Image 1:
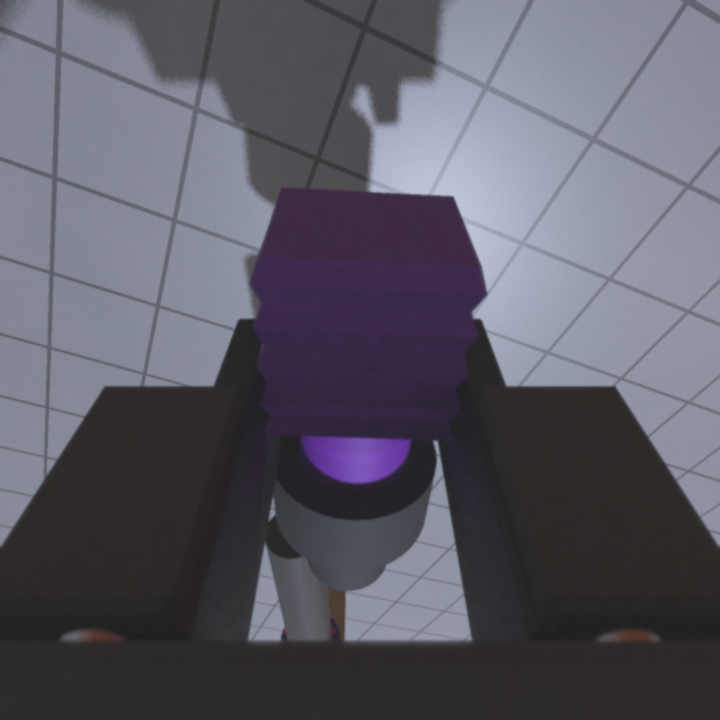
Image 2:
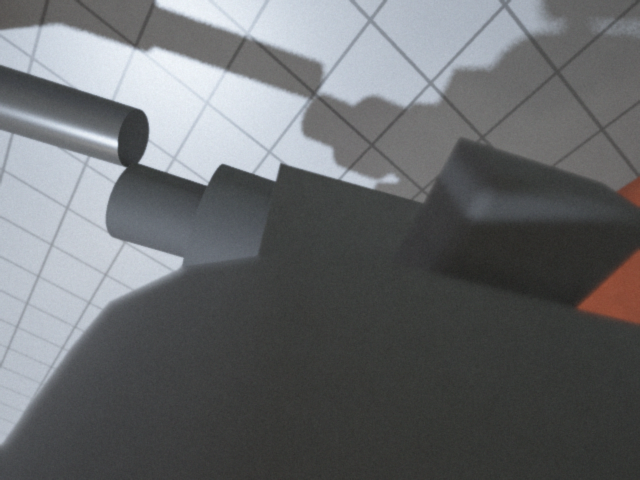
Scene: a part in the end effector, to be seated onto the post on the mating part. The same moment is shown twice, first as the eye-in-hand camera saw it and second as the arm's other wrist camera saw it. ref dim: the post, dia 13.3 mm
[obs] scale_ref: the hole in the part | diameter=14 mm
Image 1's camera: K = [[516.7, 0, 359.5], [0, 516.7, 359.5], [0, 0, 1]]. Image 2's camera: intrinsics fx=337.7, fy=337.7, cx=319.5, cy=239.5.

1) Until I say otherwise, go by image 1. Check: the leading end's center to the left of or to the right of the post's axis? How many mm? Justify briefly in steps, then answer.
Leading end at (347, 552), post at (293, 531)
Gap along the axis ≈ 1.0 mm
Pushed straight on, it lands at (347, 555)
Its miss has a component of 51.8 px to the right
Scale that way ≈ 4.43 px/mm
Offset = 51.8 / 4.43 = 11.7 mm
So: right, 11.7 mm
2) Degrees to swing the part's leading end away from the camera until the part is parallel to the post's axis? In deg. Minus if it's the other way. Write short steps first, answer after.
If it were straight, the part would be seen about 29° from end-on
It's seen about 32° from end-on
Its tail end leans 32 - 29 = 3° further from the camera, so its leading end points nearer to the camera
So: 3
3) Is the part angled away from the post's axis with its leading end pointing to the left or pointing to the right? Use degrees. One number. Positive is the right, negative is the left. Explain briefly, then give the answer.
Leading end at (347, 552)
50 mm back along its center line: (358, 379)
If it were straight, that would be at (341, 389)
The difference has a component of 19.0 px to the right
At about 6.2 px/mm, that's 19.0 / 6.2 = 3.1 mm
Its tail end leans asin(3.1 / 50) = 4° that way, so its leading end points to the left
So: -4
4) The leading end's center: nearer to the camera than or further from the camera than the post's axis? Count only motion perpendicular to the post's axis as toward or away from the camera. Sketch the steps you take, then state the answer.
Image 1: leading end at (347, 552), post at (293, 531)
Image 2: leading end at (126, 200), post at (134, 139)
Let g be the gap along the axis, d the offset away from image 1's camera, and s the offset to the right in image 1
s ≈ 11.7 mm
In image 1 it looks -6.7 mm out along the axis: 0.53 g + 0.85 d - 0.07 s = -6.7
In image 2 it looks 1.2 mm out along the axis: 0.9 g + 0.35 d + 0.25 s = 1.2
Solving: g = 1.0 mm, d = -7.6 mm
So: nearer
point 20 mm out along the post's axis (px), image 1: (284, 479)
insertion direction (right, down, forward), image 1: [0.00, 0.76, 0.65]
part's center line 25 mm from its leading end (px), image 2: (233, 233)
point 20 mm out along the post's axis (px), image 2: (222, 166)
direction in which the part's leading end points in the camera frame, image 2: [-0.94, -0.30, -0.17]
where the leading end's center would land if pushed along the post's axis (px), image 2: (122, 199)
